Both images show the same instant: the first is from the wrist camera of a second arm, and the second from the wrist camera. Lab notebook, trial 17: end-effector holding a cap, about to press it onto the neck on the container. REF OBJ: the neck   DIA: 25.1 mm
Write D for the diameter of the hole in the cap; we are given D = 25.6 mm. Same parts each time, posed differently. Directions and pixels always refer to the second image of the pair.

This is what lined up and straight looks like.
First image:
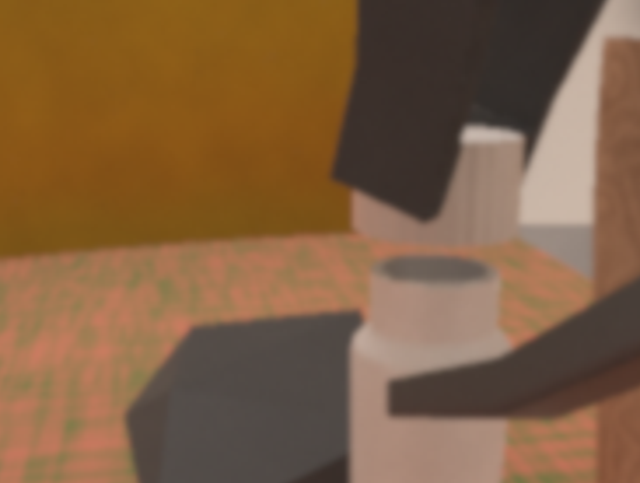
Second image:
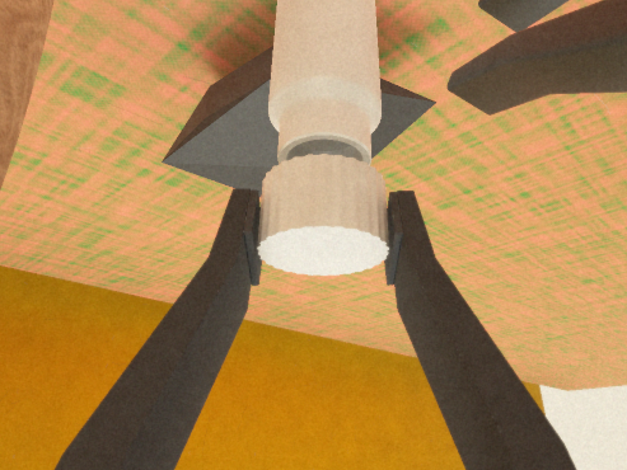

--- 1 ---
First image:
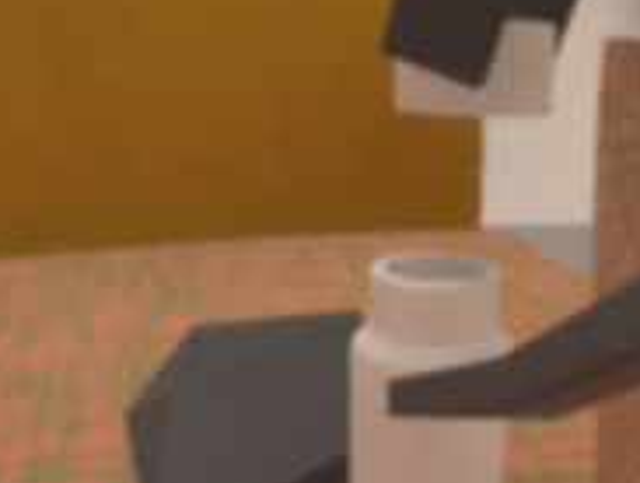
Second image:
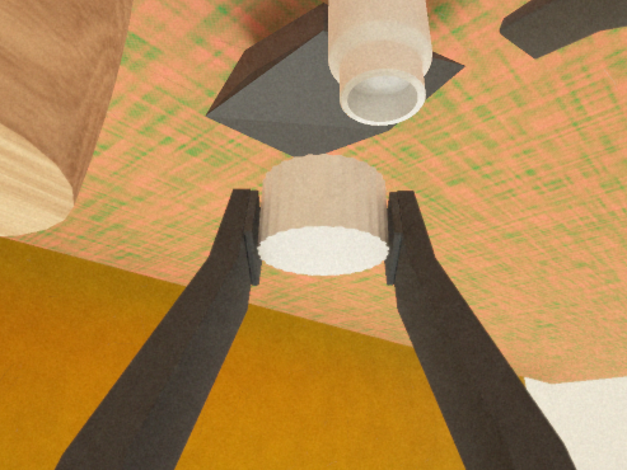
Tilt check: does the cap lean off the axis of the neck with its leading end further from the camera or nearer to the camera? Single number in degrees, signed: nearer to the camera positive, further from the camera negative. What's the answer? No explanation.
0
